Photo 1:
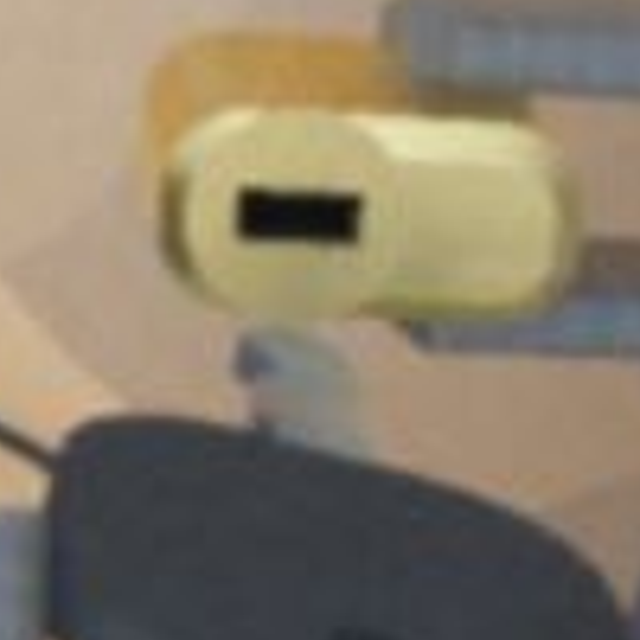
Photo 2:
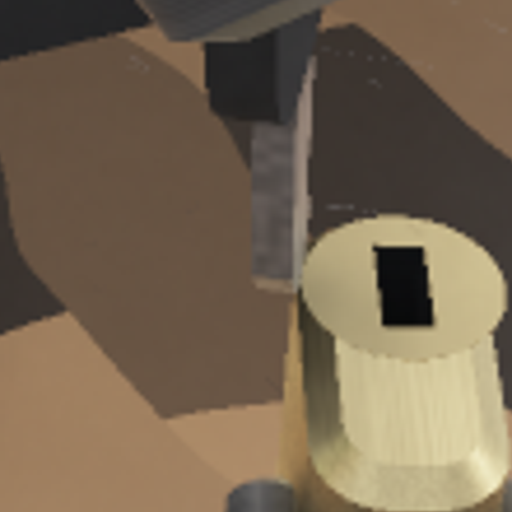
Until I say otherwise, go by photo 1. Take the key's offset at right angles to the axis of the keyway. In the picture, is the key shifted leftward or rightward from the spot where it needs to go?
It's shifted leftward.
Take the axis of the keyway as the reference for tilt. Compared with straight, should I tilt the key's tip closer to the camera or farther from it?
Farther from the camera.
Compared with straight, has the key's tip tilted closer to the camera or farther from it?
Closer to the camera.
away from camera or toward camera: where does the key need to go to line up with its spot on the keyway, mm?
toward camera, 6.8 mm
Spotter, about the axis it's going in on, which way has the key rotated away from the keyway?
Clockwise
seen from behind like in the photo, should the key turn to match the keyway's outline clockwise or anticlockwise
anticlockwise
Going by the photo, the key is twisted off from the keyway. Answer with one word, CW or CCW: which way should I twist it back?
CCW
